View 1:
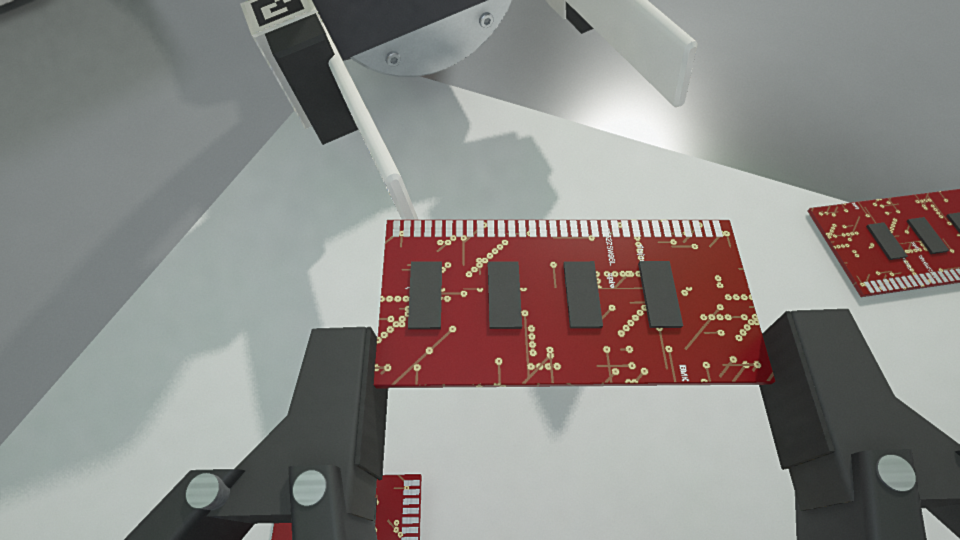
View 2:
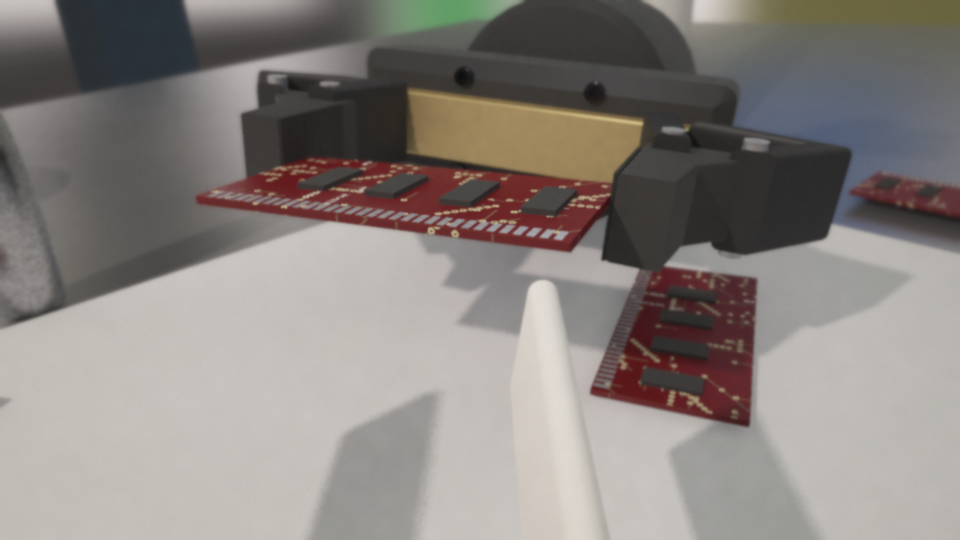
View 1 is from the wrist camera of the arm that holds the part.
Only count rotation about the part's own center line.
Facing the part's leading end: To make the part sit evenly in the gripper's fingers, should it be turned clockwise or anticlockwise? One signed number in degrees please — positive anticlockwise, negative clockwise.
-4.6

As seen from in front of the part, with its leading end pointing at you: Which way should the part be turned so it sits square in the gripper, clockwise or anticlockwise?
clockwise

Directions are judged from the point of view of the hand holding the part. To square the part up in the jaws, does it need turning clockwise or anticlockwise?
anticlockwise
